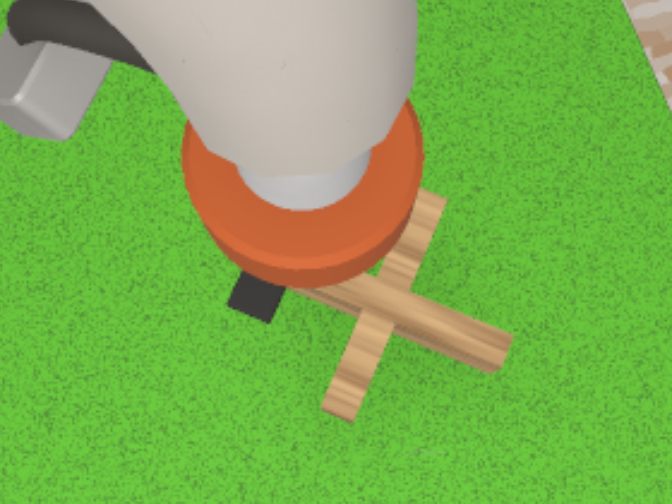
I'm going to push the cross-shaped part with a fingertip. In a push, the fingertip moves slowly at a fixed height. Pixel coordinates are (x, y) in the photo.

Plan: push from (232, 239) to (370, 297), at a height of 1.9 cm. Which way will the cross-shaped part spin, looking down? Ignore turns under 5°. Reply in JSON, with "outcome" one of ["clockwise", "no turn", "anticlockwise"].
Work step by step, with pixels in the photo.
In the photo, it goes mostly right.
The center of mass is at (384, 305).
The push's line passes through the center of mass.
Pushing right, through the center of mass, slides it with almost no turn.
Answer: {"outcome": "no turn"}
